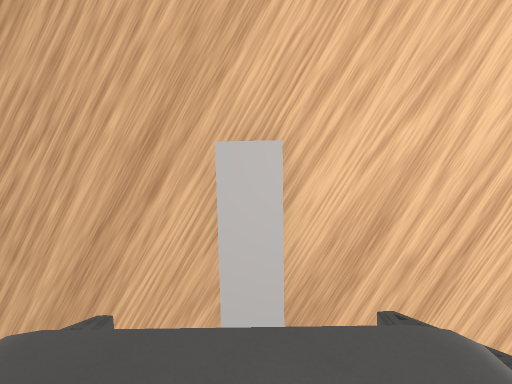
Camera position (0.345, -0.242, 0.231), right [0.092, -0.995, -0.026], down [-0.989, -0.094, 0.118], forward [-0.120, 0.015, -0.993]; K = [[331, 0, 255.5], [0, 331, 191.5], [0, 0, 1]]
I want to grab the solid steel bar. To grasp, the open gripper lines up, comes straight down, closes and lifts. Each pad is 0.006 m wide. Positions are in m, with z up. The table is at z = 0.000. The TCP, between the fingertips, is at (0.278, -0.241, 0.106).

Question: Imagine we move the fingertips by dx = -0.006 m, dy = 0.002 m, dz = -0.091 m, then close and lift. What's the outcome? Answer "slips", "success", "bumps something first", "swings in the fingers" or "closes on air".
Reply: closes on air
